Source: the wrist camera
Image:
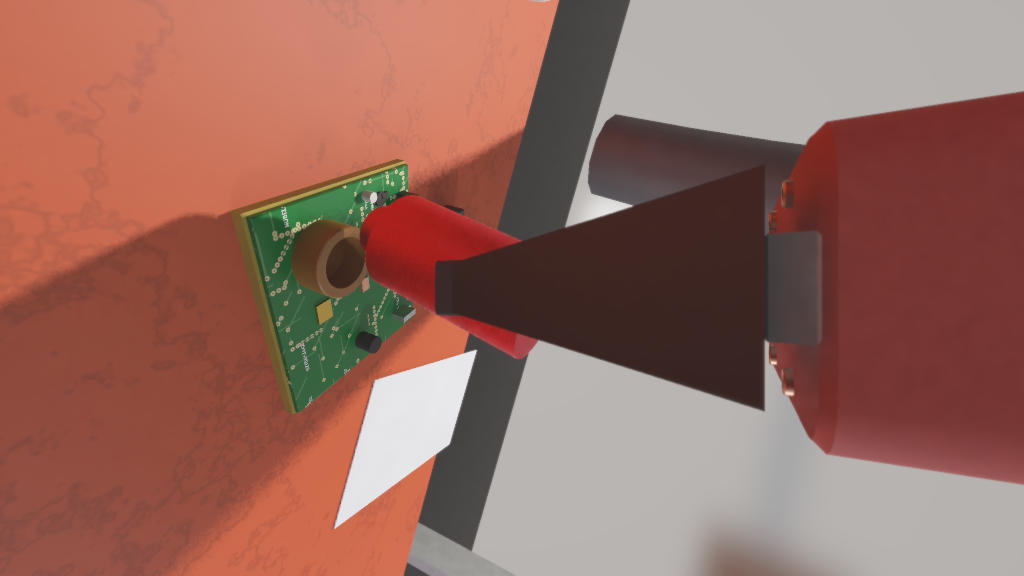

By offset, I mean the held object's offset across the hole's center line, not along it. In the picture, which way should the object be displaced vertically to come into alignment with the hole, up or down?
Down
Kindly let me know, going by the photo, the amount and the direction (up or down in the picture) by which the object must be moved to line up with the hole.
Down, 14.2 mm
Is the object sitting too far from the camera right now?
No
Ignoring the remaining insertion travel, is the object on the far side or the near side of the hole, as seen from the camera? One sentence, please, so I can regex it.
It is on the near side.
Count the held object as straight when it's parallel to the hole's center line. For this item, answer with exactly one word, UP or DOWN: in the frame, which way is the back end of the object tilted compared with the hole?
DOWN
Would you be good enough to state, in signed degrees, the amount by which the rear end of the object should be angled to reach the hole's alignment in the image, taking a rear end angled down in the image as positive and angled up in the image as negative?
-7.8°
